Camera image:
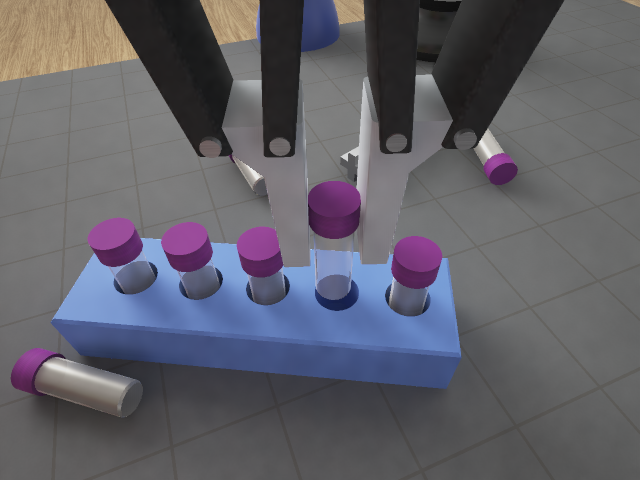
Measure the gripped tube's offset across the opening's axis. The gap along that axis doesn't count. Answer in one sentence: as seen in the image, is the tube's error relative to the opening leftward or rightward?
Its error is leftward.

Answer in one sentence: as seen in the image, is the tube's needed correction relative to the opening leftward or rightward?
Its needed correction is rightward.

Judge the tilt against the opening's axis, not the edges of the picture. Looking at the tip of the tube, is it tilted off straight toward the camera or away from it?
Away
